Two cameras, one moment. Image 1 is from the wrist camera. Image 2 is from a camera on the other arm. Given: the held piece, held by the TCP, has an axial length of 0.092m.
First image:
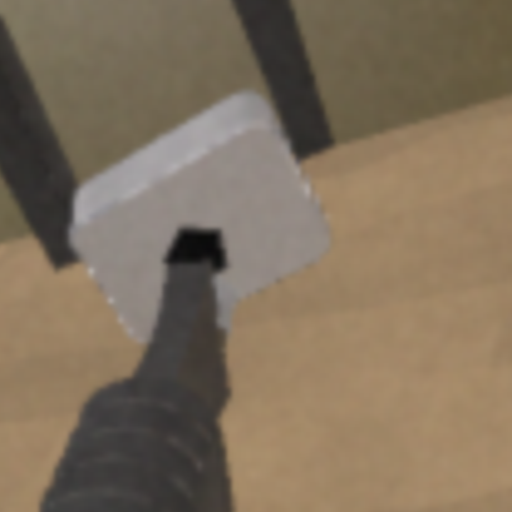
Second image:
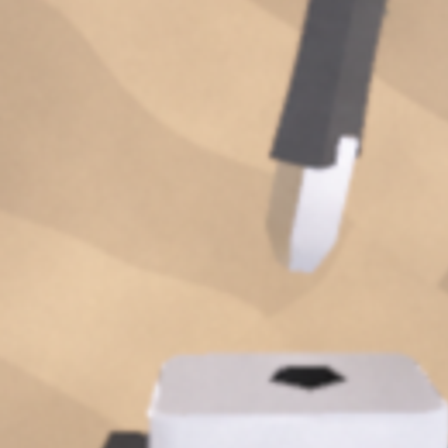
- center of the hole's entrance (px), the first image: (196, 254)
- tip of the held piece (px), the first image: (212, 289)
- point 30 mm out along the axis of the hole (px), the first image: (210, 348)
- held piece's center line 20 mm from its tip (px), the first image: (191, 358)
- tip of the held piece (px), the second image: (295, 266)
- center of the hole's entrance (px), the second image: (307, 376)
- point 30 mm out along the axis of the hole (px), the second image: (311, 127)
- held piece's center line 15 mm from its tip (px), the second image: (321, 139)
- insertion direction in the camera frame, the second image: [-0.01, 0.96, 0.28]
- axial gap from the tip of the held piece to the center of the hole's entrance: 14.0 mm
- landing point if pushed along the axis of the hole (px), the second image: (294, 376)
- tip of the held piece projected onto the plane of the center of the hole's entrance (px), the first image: (206, 249)
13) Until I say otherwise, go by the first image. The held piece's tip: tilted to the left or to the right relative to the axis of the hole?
right
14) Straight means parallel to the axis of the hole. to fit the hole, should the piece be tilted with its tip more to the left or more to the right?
left
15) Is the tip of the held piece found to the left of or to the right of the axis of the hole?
right
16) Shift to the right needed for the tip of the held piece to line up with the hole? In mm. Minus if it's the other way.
-1.5
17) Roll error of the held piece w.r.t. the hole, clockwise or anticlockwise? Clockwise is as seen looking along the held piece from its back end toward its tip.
clockwise
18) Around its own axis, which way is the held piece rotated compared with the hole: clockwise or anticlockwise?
clockwise
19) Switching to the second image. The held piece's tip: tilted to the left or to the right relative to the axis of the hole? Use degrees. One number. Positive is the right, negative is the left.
-11
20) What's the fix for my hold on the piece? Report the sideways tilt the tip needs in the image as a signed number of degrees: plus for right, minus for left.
11°
